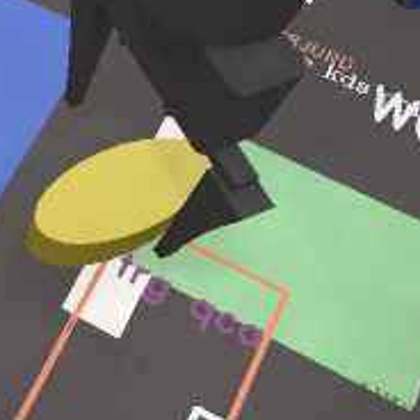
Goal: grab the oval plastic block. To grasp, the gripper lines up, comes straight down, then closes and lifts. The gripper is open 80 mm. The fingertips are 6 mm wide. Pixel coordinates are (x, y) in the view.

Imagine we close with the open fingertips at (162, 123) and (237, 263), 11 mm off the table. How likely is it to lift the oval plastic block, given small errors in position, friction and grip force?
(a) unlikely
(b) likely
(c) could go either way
a
